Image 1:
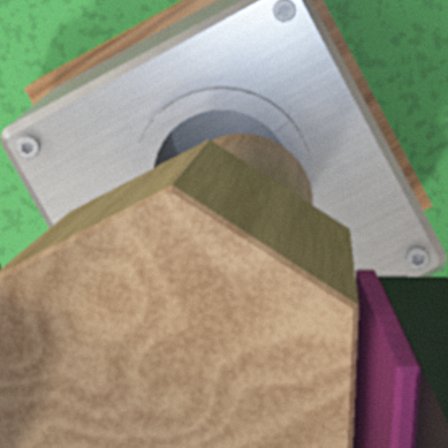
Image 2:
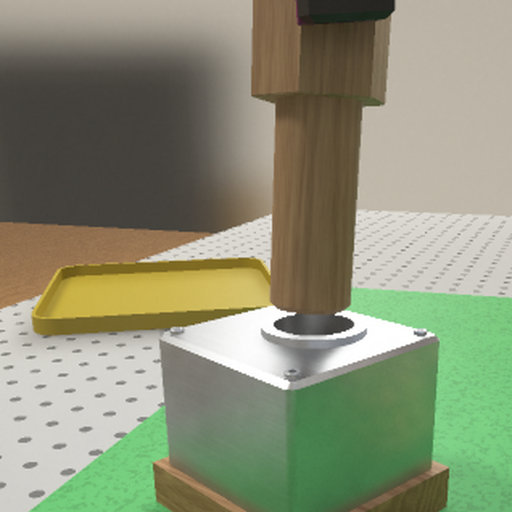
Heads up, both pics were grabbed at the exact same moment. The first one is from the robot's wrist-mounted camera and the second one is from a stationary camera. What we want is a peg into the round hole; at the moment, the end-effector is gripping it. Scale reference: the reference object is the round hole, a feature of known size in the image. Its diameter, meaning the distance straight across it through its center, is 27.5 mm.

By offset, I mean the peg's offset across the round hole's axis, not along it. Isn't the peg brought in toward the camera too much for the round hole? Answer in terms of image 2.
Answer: Yes
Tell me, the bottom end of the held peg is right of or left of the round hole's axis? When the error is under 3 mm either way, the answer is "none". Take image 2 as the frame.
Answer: none
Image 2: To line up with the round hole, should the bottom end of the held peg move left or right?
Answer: Right
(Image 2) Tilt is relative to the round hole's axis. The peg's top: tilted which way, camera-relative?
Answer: Away from the camera.
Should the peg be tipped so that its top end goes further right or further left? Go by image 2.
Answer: left
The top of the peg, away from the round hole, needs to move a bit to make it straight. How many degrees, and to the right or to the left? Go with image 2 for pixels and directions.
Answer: 3° to the left
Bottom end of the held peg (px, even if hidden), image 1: (244, 199)
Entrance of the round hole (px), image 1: (221, 177)
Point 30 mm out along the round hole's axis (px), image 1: (216, 222)
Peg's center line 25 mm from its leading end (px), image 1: (232, 230)
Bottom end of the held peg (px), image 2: (309, 308)
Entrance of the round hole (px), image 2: (314, 323)
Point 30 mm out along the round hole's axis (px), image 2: (313, 233)
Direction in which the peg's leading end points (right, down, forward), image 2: [-0.04, 0.96, 0.28]
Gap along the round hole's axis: 6.7 mm
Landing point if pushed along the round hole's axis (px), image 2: (309, 328)
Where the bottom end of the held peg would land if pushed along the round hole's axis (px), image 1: (244, 190)
